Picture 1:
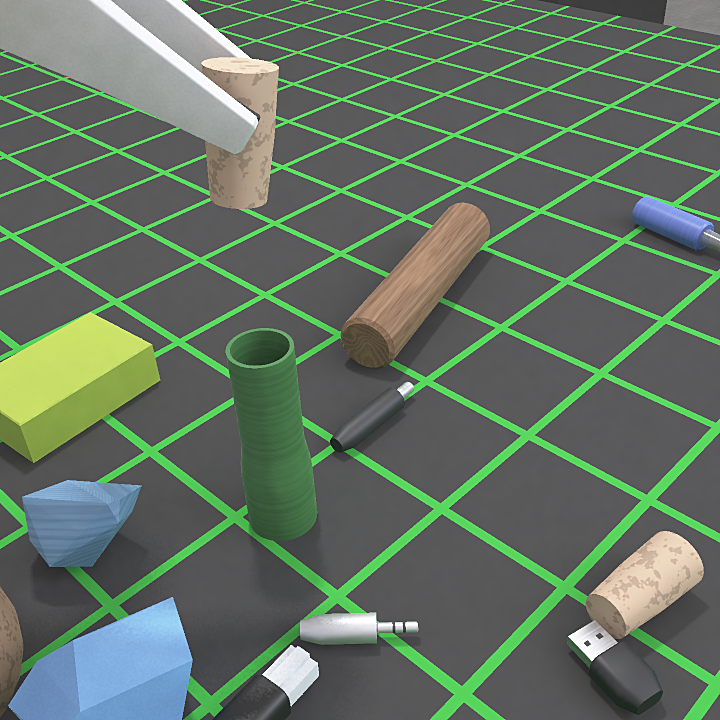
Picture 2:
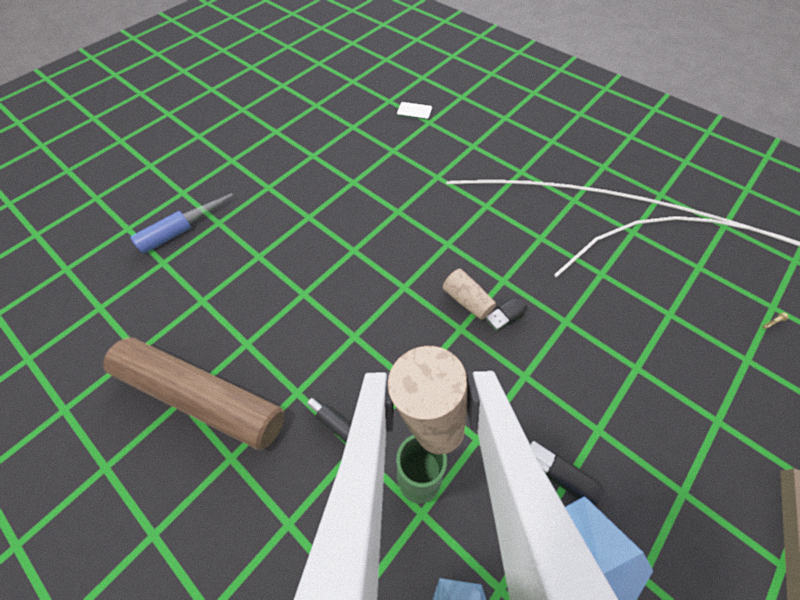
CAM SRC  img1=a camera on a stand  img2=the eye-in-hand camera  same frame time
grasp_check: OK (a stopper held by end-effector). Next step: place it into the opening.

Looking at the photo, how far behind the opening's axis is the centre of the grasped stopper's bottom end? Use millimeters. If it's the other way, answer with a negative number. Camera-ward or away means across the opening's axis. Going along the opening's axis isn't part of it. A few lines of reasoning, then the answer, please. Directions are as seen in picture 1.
Tip at (238, 199), opening at (259, 347)
Gap along the axis ≈ 58.1 mm
Pushed straight in, it lands at (260, 356)
Its miss has a component of 9.4 px toward the viewer
Scale that way ≈ 1.73 px/mm
Offset = 9.4 / 1.73 = 5.4 mm
Answer: -5.4

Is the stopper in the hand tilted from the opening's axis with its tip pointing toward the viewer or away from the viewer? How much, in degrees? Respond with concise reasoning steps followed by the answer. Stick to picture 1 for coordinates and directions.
Tip at (238, 199)
30 mm back along its center line: (240, 96)
If it were straight, that would be at (224, 100)
The difference has a component of 4.4 px away from the viewer
At about 1.28 px/mm, that's 4.4 / 1.28 = 3.4 mm
Its tail end leans asin(3.4 / 30) = 7° that way, so its tip points toward the viewer
Answer: 7° toward
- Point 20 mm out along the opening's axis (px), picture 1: (252, 297)
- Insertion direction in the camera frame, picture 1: [0.04, 0.80, 0.60]
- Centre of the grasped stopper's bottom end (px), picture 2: (440, 428)
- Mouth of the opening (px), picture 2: (421, 459)
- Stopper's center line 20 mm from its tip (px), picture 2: (433, 406)
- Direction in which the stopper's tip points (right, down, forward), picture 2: [0.16, 0.60, 0.79]
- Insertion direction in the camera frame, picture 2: [0.02, 0.51, 0.86]
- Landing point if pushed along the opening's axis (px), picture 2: (433, 456)

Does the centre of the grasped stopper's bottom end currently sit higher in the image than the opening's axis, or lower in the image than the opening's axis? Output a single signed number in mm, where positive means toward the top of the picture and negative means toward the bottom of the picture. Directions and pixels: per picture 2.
1.1

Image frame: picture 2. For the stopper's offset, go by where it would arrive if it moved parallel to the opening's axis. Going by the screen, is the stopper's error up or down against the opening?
The error is up on the screen.
